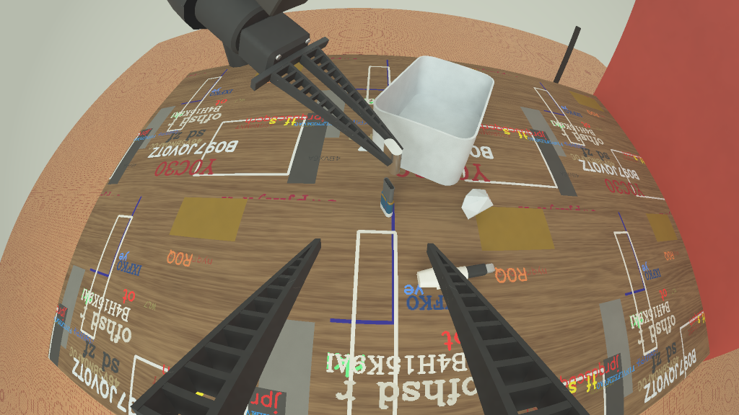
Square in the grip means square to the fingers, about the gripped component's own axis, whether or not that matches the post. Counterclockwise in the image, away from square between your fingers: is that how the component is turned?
No
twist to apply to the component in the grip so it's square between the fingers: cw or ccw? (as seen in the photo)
ccw
